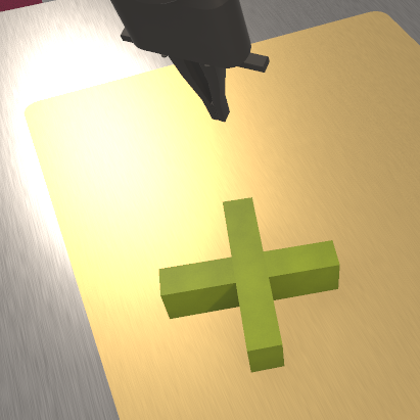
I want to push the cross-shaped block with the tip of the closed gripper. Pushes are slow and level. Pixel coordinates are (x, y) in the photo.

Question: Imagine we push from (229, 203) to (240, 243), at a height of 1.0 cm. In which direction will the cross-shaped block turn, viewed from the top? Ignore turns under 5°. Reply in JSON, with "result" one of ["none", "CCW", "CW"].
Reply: {"result": "none"}
